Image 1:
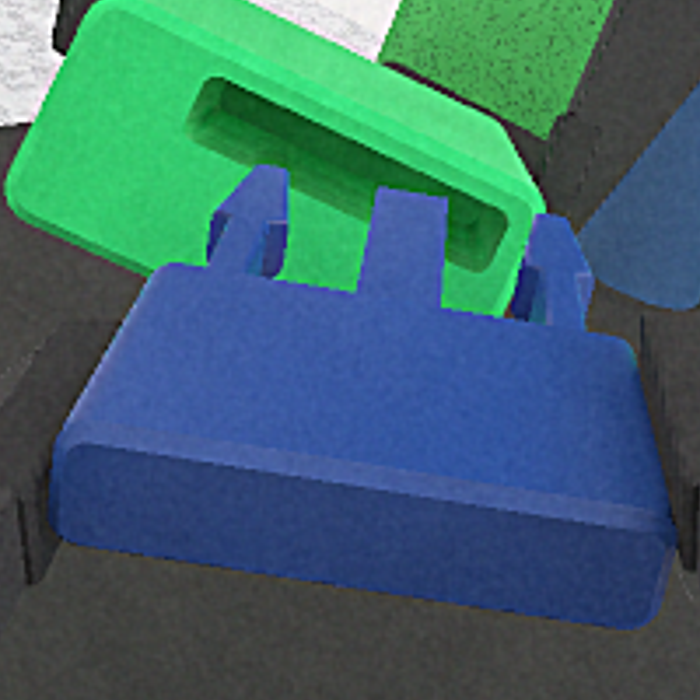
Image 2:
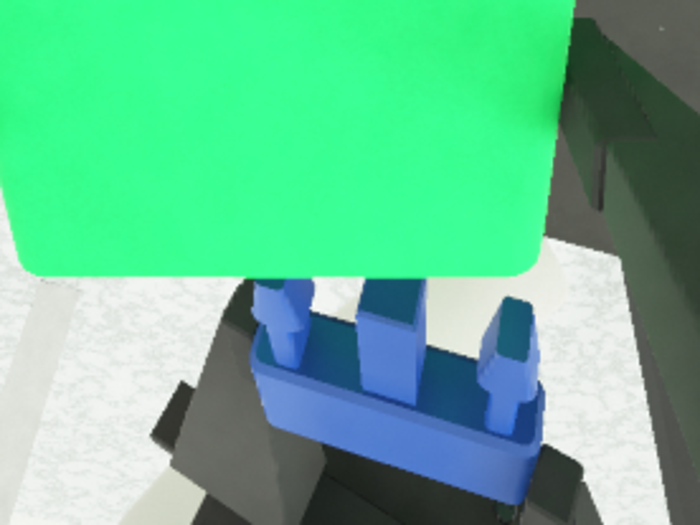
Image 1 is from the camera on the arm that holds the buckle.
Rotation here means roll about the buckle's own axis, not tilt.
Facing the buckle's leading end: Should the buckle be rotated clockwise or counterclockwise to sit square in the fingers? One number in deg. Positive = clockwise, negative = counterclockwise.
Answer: 12
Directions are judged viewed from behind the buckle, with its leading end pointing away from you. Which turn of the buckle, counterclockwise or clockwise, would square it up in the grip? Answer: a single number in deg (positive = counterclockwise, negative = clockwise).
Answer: 12
